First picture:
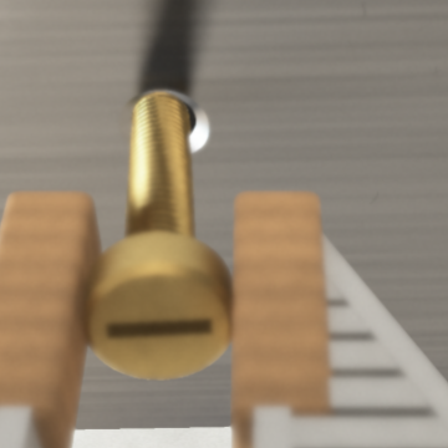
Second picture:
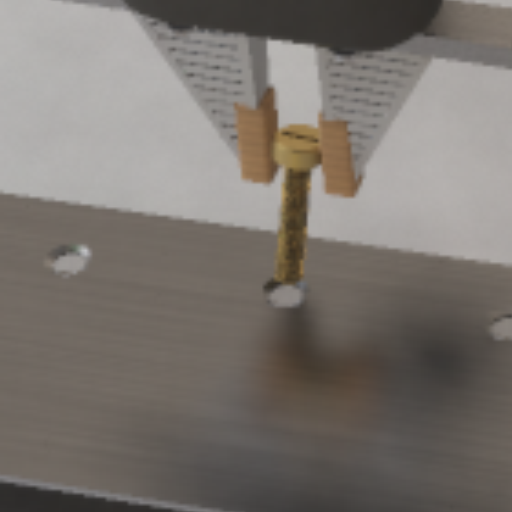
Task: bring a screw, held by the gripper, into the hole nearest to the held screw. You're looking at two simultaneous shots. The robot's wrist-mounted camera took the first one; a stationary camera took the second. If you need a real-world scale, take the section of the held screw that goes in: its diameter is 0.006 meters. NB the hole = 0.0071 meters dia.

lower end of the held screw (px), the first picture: (160, 116)
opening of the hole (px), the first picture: (163, 126)
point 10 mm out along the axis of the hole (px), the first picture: (157, 190)
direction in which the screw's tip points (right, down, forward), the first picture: [-0.08, -0.56, 0.82]
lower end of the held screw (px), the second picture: (288, 277)
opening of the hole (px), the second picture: (285, 291)
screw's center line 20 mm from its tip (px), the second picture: (295, 194)
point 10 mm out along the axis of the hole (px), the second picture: (281, 255)
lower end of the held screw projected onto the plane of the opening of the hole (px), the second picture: (289, 282)
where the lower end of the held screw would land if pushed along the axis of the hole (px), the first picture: (161, 106)
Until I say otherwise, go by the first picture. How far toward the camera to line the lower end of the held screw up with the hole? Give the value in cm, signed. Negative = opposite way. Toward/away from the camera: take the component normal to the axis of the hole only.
-0.26
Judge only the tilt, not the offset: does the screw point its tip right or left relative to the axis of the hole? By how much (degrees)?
3° left
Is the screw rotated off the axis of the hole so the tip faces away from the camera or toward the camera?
away
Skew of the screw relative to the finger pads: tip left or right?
left
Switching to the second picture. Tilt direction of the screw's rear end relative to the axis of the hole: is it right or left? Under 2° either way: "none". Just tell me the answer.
right
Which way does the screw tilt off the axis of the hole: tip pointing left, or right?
left
